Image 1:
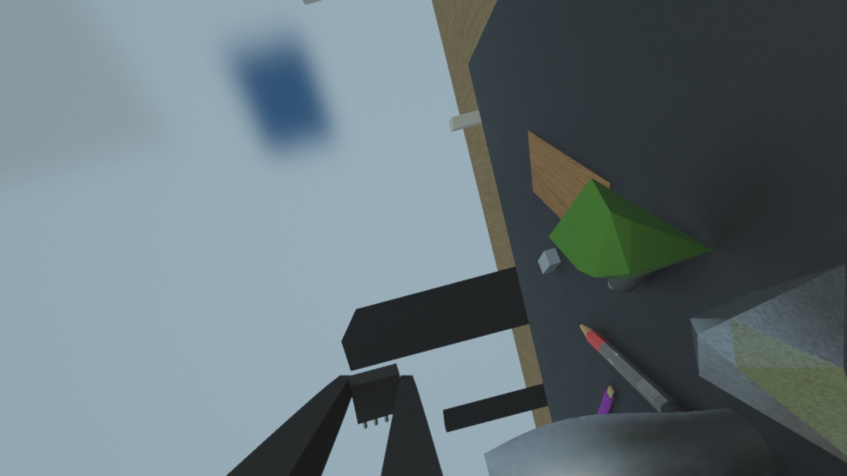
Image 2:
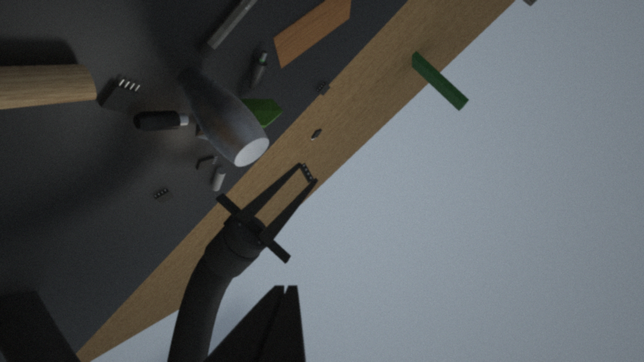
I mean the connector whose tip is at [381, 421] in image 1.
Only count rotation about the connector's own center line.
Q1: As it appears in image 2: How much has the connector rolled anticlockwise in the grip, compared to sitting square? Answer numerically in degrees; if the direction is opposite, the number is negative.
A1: -17
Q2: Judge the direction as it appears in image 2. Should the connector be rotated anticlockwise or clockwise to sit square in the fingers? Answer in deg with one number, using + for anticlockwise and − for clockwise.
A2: +17
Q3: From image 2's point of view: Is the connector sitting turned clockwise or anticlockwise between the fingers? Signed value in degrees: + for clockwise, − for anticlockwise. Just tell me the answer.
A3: +17
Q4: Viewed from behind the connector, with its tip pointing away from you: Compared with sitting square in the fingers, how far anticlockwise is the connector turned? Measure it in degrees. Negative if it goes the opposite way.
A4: +17
